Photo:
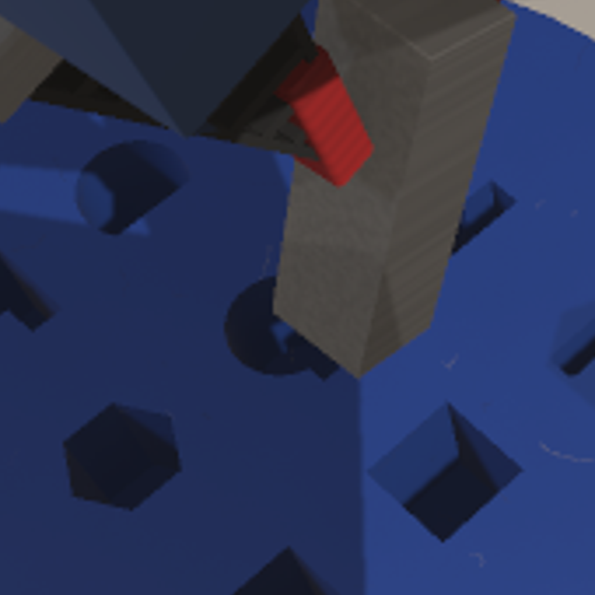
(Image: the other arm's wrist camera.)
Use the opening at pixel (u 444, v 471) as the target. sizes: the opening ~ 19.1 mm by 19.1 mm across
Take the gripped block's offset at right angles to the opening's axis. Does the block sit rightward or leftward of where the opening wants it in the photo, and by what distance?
Leftward, 7.7 mm

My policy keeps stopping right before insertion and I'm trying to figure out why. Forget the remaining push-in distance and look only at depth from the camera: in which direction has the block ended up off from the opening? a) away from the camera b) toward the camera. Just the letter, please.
a

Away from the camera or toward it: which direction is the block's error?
Away from the camera.

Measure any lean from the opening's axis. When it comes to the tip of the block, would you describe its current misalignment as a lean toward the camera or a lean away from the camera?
Toward

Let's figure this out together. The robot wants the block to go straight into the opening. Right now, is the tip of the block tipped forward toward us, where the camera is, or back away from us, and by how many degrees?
Forward toward us, 8.0 degrees.

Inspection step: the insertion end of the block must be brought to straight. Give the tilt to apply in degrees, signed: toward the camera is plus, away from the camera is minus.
-8.0°

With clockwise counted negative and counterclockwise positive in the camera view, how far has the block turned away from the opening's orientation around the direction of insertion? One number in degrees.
+6.7°

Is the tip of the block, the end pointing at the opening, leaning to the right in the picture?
No

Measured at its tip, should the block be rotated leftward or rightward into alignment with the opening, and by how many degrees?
Rightward, 20.5°
